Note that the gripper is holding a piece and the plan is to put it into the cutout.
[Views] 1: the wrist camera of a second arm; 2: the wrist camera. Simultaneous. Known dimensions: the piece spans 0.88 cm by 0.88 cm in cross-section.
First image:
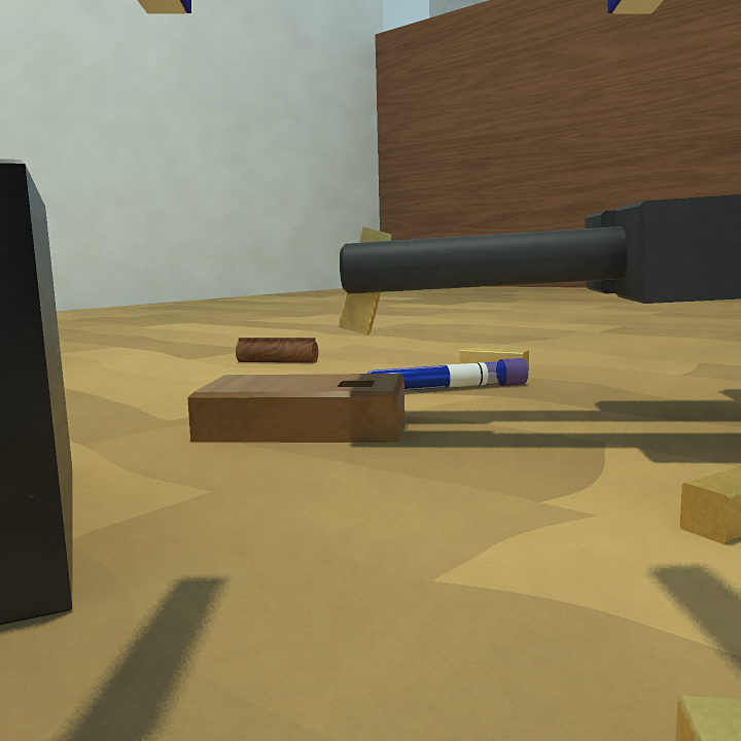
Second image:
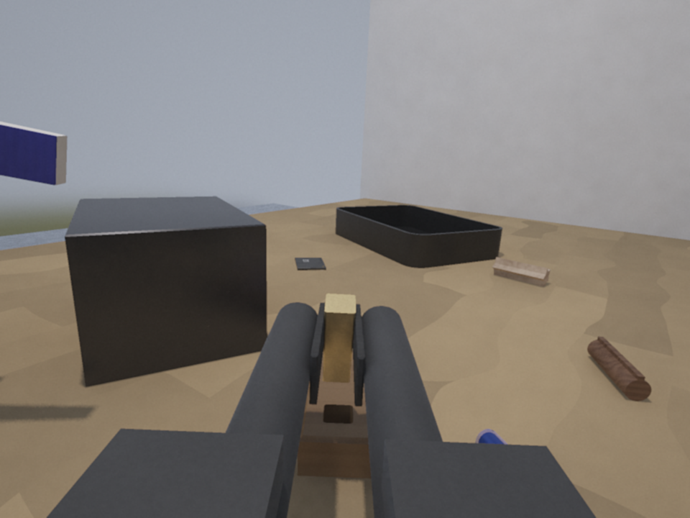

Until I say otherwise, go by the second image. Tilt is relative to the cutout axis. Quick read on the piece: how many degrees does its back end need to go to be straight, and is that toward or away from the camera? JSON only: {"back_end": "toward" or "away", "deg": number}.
{"back_end": "away", "deg": 16}
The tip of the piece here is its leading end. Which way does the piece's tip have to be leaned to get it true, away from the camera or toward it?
Toward
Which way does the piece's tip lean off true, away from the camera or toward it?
Away
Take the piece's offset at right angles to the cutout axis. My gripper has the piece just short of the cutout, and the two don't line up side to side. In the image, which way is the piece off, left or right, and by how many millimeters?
Left, 1.1 mm
